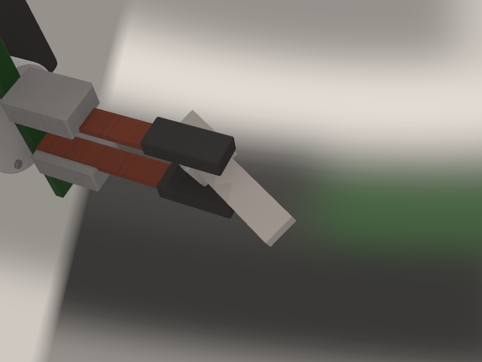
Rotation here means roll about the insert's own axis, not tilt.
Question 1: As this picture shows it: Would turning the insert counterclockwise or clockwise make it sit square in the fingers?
clockwise

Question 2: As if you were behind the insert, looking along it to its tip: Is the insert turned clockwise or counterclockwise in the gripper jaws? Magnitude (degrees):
21 degrees clockwise
